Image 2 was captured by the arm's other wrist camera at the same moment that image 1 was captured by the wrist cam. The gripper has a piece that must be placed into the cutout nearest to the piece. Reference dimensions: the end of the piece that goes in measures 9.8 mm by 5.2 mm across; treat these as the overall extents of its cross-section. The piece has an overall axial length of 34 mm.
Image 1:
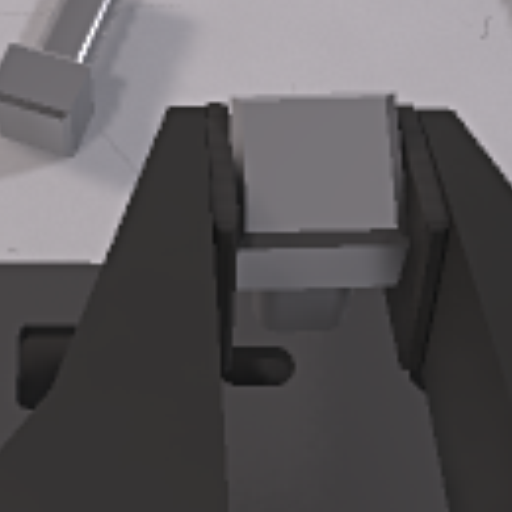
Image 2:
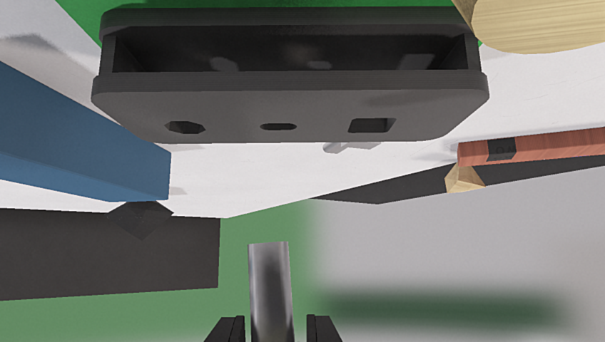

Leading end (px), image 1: (300, 308)
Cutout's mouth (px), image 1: (256, 366)
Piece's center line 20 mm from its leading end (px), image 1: (310, 233)
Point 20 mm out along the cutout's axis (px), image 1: (269, 308)
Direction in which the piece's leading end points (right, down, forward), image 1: [0.07, 0.39, 0.92]
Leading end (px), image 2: (267, 243)
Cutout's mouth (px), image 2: (278, 126)
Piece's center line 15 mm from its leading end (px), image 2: (271, 309)
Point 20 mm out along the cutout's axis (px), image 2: (278, 199)
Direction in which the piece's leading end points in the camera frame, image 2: [-0.08, -0.96, 0.26]
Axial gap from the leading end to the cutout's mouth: 31.1 mm
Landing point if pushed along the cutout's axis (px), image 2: (268, 120)
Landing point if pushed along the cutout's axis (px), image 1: (274, 399)
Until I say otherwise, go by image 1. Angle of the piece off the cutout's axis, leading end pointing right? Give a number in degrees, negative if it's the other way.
3.1
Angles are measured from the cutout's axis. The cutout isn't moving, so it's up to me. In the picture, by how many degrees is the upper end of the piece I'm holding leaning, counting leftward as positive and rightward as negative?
3.1°
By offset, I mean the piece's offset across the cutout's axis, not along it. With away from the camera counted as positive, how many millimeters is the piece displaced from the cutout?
-3.8 mm
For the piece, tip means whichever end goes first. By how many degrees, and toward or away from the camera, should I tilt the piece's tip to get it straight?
3.2 degrees, toward the camera.
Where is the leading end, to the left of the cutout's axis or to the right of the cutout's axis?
Right
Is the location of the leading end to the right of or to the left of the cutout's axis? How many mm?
Right, 3.4 mm
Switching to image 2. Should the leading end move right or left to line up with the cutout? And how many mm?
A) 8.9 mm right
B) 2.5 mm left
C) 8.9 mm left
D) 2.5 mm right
D
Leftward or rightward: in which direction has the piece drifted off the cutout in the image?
Leftward
